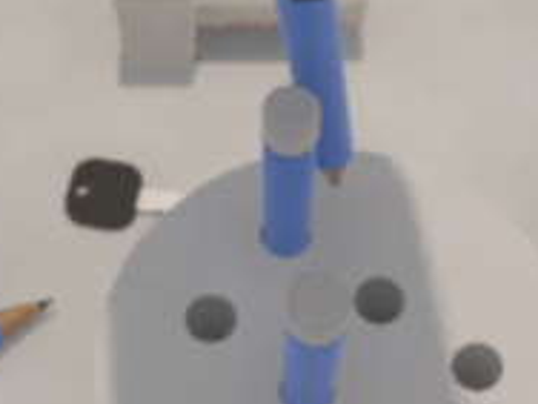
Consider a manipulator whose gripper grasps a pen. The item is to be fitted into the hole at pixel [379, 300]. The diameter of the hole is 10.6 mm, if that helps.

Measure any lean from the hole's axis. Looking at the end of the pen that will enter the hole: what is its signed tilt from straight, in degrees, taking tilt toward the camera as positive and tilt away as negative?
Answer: -3°

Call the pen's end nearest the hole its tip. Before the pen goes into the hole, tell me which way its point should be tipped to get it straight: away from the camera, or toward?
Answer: Toward

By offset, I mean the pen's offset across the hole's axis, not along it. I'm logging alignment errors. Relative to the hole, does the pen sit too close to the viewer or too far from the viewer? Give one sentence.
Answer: It sits too far from the viewer.

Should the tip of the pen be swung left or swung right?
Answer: It should be swung left.

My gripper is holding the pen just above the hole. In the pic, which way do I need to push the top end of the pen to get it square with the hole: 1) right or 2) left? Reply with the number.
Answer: 1

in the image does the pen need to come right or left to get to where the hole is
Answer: right

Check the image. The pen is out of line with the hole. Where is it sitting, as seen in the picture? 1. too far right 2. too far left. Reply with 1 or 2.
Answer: 2

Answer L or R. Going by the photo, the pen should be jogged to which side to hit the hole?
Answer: R
